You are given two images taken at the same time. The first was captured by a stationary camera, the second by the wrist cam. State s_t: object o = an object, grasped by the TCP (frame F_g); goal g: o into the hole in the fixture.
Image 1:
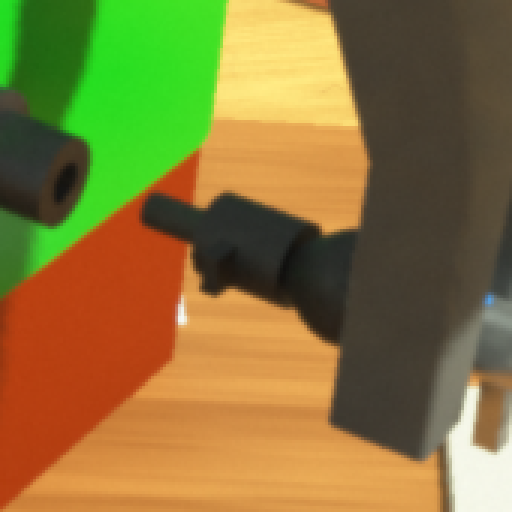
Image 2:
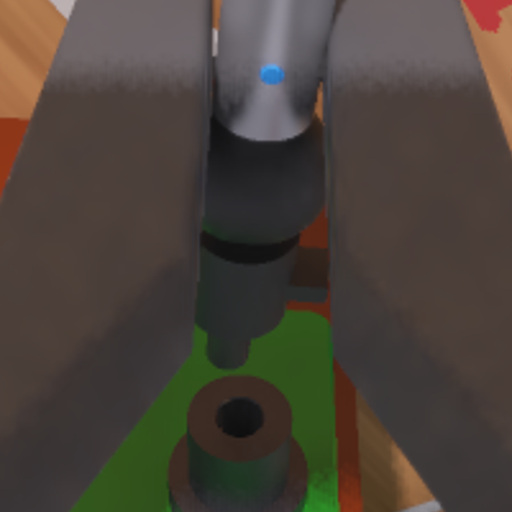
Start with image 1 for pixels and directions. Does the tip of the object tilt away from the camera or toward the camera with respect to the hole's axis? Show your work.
Tip at (149, 208)
30 mm back along its center line: (413, 309)
If it were straight, that would be at (422, 314)
The difference has a component of 8.4 px toward the camera
At about 3.02 px/mm, that's 8.4 / 3.02 = 2.8 mm
Its rear end leans asin(2.8 / 30) = 5° that way, so its tip points away from the camera
=> Away

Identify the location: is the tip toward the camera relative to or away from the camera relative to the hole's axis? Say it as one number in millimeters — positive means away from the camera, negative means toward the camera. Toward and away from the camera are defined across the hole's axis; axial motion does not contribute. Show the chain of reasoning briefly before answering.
Image 1: tip at (149, 208), hole at (65, 182)
Image 2: tip at (227, 353), hole at (239, 416)
Let g be the gap along the axis, d the offset away from image 1's camera, and s the offset downward in image 1
s ≈ -0.7 mm
In image 1 it looks 8.8 mm out along the axis: 0.91 g + 0.42 d = 8.8
In image 2 it looks -1.3 mm across the axis (right is positive): -0.83 d + 0.55 s = -1.3
Solving: g = 9.2 mm, d = 1.1 mm
=> 1.1
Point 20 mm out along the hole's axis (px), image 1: (237, 249)
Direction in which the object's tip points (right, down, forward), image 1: [-0.76, -0.30, 0.58]
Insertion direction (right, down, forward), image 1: [-0.81, -0.32, 0.50]
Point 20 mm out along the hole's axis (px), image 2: (244, 272)
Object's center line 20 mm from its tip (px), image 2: (249, 202)
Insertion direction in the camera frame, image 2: [-0.03, 0.77, 0.64]
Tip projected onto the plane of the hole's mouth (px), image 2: (226, 415)
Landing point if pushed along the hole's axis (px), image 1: (72, 178)
